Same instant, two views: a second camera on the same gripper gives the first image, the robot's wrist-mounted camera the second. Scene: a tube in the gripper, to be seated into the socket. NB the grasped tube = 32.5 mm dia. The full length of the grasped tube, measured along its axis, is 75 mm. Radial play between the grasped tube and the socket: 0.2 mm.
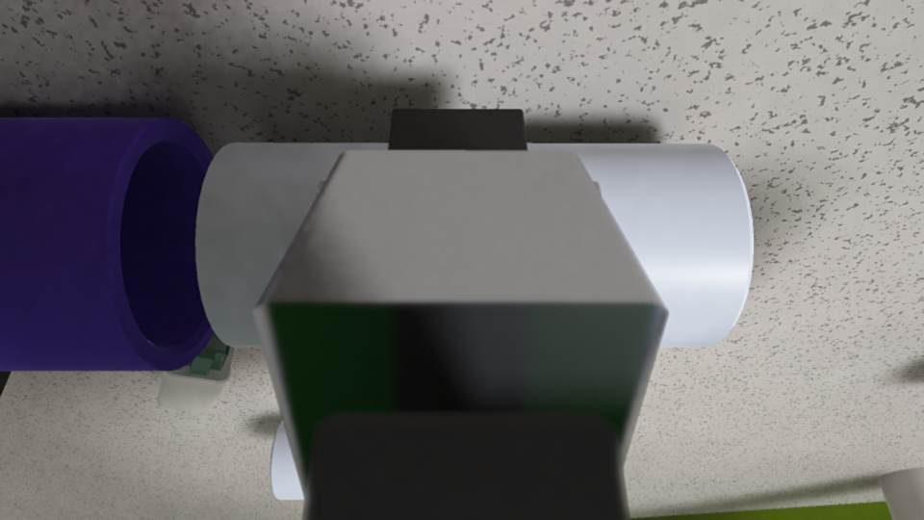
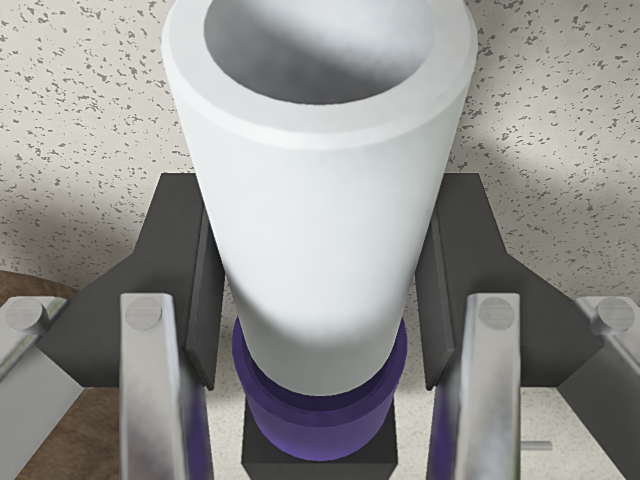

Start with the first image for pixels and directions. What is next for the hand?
It's lined up and straight, so guide it straight in.
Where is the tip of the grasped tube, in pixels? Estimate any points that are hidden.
(241, 245)
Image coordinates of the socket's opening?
(183, 244)
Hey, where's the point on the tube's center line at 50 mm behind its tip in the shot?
(550, 245)
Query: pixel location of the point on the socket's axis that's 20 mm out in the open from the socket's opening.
(307, 245)
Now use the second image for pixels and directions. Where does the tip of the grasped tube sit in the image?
(320, 320)
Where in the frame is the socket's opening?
(319, 337)
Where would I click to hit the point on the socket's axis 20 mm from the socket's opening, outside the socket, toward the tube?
(319, 298)
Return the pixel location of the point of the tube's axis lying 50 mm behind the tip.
(319, 173)
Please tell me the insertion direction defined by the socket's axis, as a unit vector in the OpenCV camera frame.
[0.00, 0.53, 0.85]
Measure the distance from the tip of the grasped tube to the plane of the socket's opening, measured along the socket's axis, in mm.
9.2 mm
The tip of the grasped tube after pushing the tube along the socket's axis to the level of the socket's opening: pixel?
(320, 336)
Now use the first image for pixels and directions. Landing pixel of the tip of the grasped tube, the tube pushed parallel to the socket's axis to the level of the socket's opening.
(184, 245)
